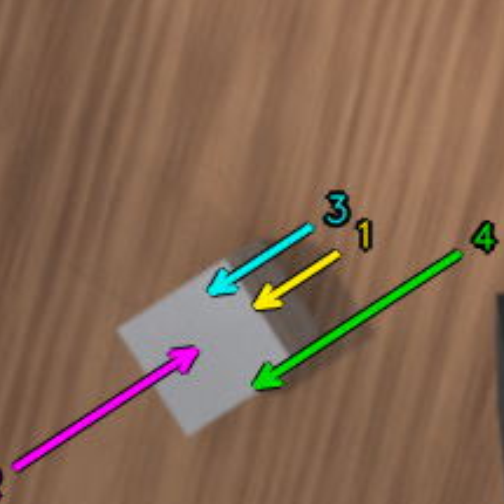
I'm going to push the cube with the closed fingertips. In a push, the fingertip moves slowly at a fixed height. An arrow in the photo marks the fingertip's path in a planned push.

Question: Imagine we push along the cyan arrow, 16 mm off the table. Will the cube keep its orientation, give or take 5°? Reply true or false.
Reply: false
